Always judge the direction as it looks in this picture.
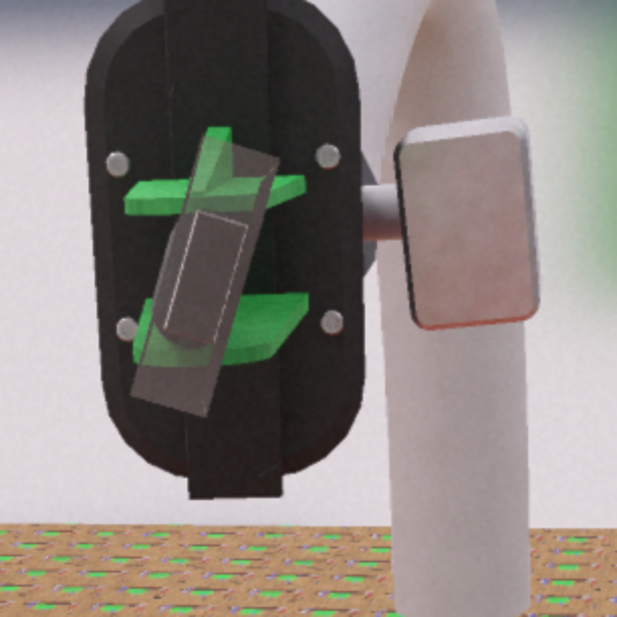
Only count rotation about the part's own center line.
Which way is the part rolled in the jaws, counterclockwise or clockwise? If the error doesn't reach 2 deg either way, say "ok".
clockwise
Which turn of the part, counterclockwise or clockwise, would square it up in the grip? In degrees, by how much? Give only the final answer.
counterclockwise, 19 deg
